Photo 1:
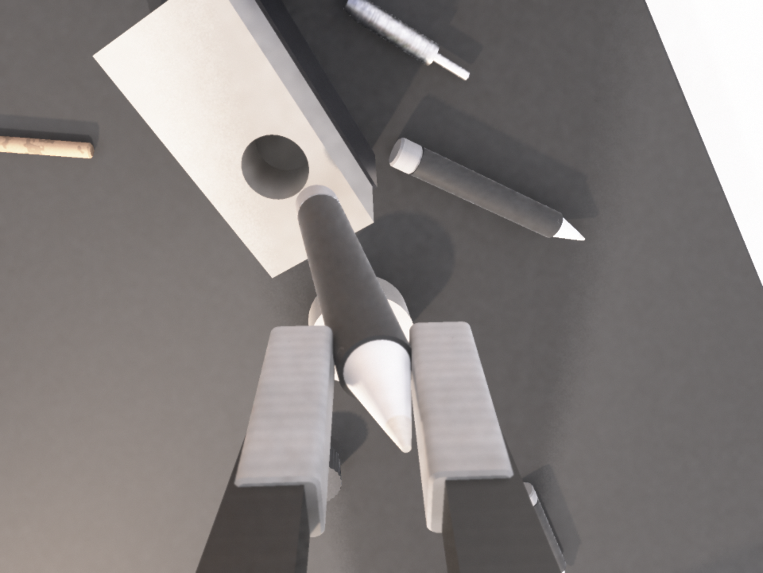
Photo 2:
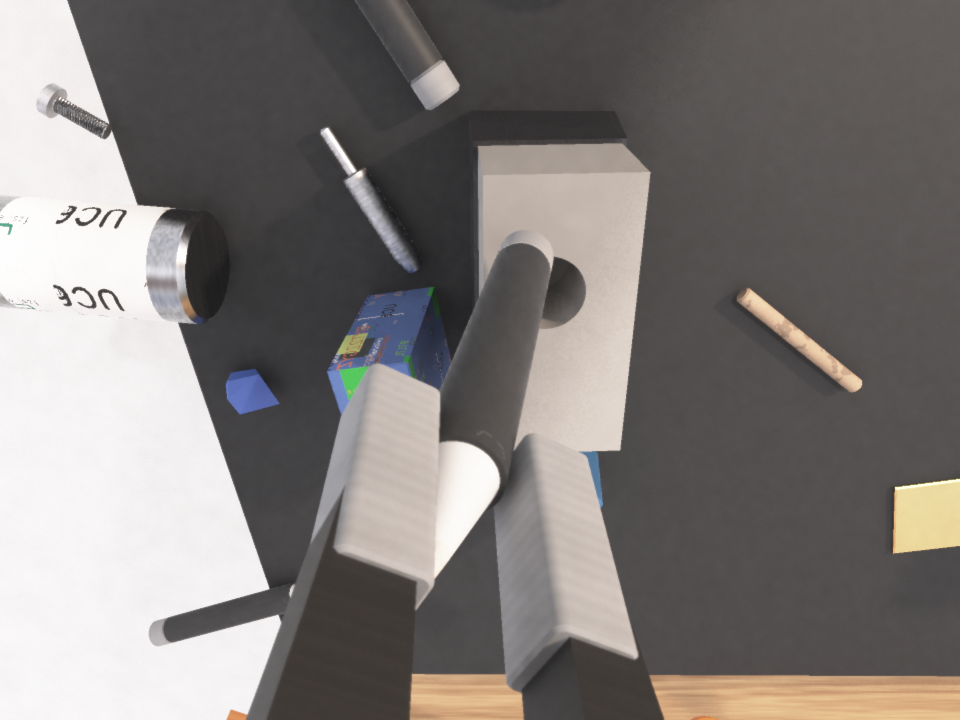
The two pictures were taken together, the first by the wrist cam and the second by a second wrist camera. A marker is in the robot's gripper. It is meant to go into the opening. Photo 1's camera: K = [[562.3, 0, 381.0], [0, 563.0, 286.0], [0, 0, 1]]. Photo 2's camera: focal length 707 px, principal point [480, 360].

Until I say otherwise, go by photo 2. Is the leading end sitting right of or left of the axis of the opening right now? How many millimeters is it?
left, 2.2 mm

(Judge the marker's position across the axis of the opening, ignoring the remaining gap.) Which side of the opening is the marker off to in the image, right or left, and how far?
Left, 2.2 mm

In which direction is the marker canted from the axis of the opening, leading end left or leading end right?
right

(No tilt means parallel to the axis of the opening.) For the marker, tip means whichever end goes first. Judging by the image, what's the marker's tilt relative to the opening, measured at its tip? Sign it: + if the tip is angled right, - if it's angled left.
11°

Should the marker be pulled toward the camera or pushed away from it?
pushed

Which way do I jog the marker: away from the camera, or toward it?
away

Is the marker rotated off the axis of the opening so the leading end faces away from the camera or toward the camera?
away

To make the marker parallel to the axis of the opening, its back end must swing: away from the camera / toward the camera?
away

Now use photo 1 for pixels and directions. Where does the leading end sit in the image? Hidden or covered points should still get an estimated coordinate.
[316, 205]

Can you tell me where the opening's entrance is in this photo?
[275, 168]

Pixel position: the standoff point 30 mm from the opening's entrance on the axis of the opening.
[260, 207]

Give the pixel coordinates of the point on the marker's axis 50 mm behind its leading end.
[341, 273]

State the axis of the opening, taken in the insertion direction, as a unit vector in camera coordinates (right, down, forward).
[-0.03, -0.52, 0.85]

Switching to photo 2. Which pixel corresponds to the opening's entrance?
[546, 293]

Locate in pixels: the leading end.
[526, 255]

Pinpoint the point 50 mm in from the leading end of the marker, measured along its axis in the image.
[497, 347]

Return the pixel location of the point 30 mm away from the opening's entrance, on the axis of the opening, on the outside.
[563, 346]

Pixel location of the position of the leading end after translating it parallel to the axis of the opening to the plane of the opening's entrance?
[523, 243]

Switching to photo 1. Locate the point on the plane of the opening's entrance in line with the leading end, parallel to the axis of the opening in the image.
[318, 194]

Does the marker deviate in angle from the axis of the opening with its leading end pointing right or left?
left

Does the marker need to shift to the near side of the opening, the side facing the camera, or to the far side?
near

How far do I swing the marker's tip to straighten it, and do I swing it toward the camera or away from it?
8°, toward the camera

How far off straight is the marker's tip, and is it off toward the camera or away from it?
8°, away from the camera
